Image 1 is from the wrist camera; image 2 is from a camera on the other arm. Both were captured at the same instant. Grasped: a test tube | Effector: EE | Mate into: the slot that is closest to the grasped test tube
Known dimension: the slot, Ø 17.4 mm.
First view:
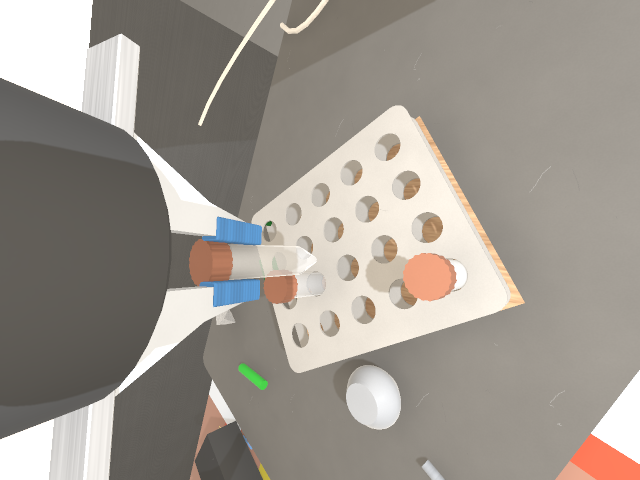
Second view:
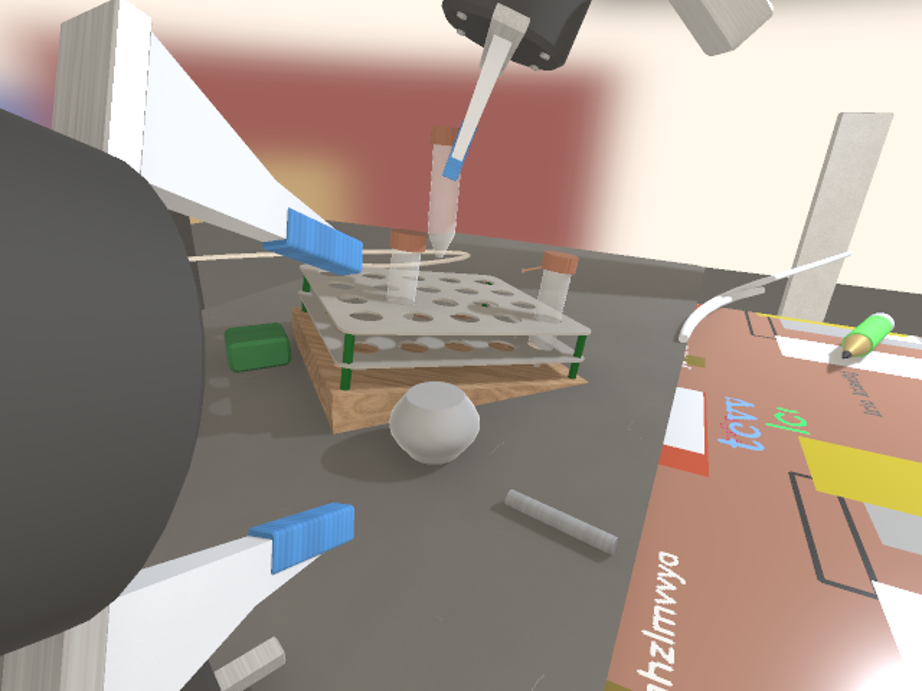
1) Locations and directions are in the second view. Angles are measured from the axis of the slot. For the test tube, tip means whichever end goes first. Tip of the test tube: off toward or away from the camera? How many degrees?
Away, 2.2°

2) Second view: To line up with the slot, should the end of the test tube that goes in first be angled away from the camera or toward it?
toward

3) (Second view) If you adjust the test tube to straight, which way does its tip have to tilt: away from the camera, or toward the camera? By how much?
Toward the camera, 2.2 degrees

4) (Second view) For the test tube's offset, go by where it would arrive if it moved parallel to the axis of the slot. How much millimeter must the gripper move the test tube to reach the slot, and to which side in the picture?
7.3 mm to the right

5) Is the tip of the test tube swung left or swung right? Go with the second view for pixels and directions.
It's swung right.

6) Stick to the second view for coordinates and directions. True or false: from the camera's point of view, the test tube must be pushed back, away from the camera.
False

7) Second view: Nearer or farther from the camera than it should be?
farther

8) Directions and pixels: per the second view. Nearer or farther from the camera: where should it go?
nearer
